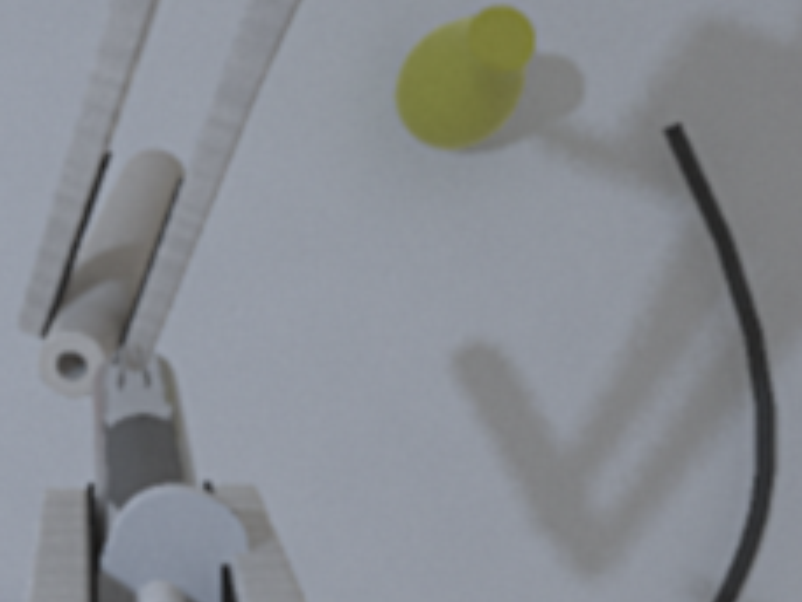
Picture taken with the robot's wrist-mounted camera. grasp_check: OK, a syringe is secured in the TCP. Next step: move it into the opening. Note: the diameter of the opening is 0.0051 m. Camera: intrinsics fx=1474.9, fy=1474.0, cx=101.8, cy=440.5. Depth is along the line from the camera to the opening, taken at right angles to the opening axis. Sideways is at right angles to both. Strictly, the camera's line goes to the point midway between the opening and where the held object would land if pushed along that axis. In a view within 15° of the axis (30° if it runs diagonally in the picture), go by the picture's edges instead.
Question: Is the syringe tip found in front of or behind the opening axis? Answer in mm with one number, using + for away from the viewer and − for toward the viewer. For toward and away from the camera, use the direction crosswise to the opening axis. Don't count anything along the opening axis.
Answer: -15.9

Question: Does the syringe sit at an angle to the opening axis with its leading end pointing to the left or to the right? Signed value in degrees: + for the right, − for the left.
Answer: -8

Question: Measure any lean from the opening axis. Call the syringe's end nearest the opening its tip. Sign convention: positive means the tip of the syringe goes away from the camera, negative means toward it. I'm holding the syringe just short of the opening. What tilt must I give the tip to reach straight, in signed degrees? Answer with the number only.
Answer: -9

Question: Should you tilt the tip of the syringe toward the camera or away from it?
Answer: toward
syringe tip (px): (130, 353)
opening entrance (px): (71, 365)
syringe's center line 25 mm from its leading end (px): (138, 415)
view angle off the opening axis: 27 degrees
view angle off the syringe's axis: 18 degrees
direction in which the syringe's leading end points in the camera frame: [-0.02, -0.36, 0.93]
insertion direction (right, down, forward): [0.16, -0.45, 0.88]
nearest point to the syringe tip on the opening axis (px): (44, 426)
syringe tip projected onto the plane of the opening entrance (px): (151, 296)
